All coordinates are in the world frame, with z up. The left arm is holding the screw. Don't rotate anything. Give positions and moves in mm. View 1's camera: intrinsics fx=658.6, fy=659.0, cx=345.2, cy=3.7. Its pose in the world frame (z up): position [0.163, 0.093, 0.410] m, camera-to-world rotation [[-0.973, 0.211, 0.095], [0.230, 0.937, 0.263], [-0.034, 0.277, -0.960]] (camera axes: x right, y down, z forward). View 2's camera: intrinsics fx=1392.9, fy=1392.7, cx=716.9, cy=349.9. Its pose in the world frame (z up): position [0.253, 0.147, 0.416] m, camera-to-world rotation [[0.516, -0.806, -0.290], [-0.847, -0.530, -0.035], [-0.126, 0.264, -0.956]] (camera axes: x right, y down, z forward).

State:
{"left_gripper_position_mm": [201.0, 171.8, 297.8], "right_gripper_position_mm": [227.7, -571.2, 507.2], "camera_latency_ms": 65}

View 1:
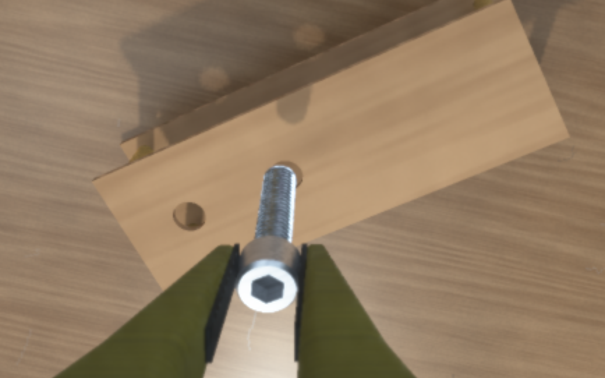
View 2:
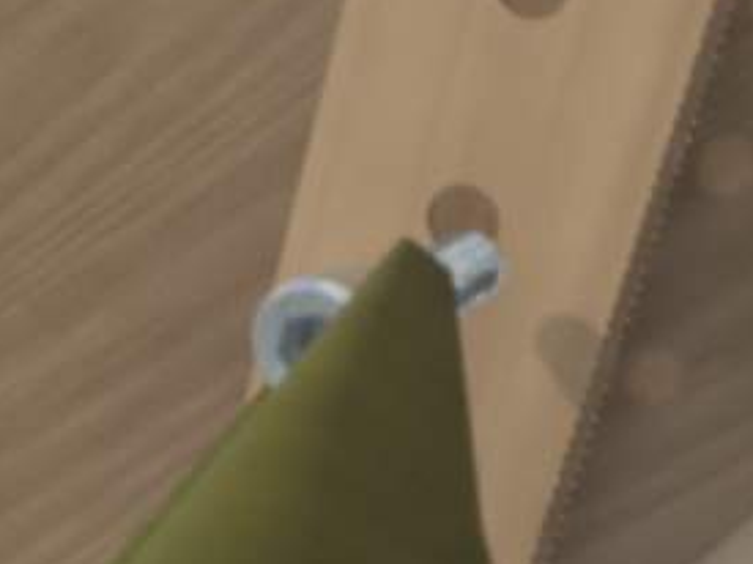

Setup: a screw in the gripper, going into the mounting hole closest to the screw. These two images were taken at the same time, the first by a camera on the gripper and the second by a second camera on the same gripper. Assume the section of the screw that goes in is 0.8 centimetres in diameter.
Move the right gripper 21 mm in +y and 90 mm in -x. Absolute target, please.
[137.7, -550.2, 507.2]
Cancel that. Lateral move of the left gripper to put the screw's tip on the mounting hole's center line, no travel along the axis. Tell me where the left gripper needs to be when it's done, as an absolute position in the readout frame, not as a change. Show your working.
Now at [201.0, 171.8, 297.8]
Move by [0.9, 4.7, 0.0]
x: 201.0 + 0.9 = 201.9
y: 171.8 + 4.7 = 176.5
z: 297.8 + 0.0 = 297.8
Answer: [201.9, 176.5, 297.8]
